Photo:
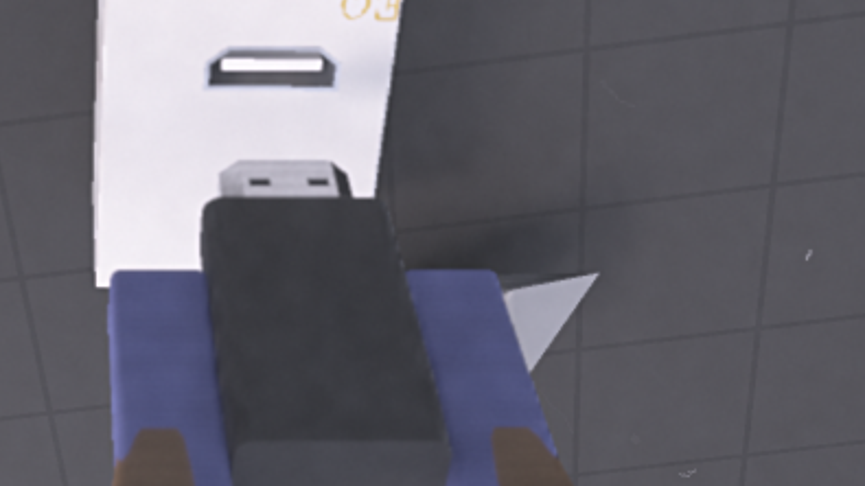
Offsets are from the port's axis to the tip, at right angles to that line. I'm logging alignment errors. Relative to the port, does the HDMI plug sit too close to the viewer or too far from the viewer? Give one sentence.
It sits too far from the viewer.
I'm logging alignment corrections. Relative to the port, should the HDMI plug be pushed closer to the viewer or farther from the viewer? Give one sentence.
It should be pushed closer to the viewer.
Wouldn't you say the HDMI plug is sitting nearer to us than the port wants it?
No
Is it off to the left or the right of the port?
left
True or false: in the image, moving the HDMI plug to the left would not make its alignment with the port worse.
False
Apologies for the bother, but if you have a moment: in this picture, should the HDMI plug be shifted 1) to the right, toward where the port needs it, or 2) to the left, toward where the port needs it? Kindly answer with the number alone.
1
